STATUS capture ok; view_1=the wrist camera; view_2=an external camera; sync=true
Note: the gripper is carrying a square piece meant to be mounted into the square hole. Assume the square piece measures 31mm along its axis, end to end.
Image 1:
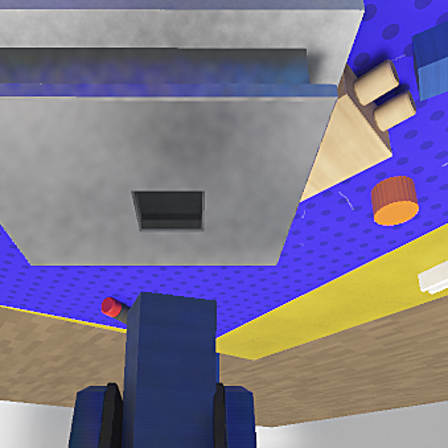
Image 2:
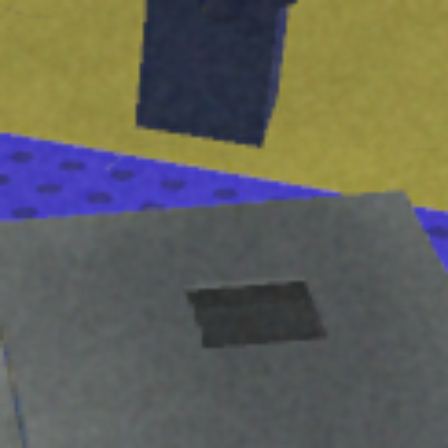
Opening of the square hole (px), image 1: (170, 213)
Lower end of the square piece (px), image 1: (169, 306)
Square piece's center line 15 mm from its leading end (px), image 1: (167, 385)
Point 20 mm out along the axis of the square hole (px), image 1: (168, 296)
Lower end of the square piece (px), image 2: (207, 110)
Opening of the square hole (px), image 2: (257, 311)
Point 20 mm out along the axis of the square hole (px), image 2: (258, 149)
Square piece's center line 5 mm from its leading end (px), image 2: (212, 67)
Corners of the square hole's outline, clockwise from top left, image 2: (187, 286), (304, 277), (329, 335), (207, 346)
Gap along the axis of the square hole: 0.025 m
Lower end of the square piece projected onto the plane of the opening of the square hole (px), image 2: (208, 312)
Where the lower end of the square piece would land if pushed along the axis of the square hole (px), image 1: (171, 196)
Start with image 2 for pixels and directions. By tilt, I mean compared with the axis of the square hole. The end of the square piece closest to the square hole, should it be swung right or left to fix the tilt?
It should be swung right.
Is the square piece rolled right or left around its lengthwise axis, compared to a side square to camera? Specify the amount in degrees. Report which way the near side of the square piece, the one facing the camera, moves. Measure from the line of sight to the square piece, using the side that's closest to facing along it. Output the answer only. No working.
6° left
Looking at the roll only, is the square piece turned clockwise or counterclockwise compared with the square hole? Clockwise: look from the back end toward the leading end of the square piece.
Clockwise
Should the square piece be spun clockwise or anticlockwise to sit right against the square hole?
anticlockwise
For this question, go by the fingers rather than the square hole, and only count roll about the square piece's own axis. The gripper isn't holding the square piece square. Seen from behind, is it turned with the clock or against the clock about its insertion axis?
It's turned with the clock.
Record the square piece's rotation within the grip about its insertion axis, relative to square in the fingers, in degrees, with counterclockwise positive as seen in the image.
-18°
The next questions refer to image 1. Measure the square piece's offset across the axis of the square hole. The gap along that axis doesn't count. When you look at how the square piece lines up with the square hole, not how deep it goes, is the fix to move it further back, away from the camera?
Yes
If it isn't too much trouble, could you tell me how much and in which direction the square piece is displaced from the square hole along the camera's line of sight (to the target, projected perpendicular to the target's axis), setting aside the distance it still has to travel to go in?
6 mm toward the camera
